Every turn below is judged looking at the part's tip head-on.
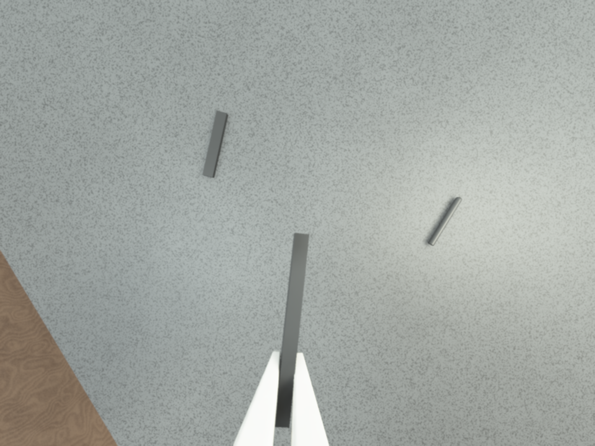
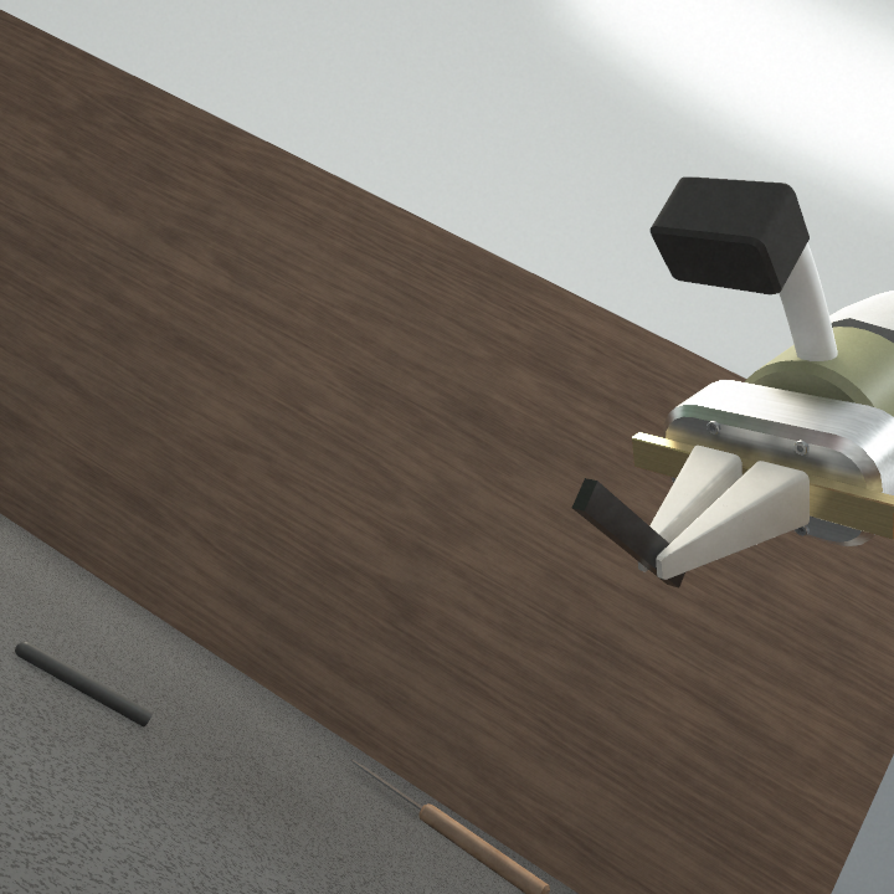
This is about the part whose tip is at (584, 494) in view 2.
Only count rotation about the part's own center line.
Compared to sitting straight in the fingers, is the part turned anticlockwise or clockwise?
Anticlockwise
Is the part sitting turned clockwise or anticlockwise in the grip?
Anticlockwise
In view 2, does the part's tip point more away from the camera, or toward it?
Toward
